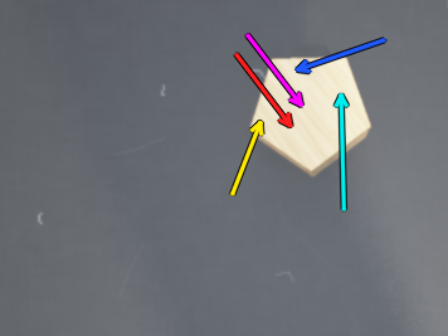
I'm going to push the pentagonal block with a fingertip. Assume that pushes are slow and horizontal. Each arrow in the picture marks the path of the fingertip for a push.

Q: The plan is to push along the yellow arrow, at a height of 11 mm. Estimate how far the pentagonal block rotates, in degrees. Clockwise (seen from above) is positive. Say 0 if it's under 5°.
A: 25
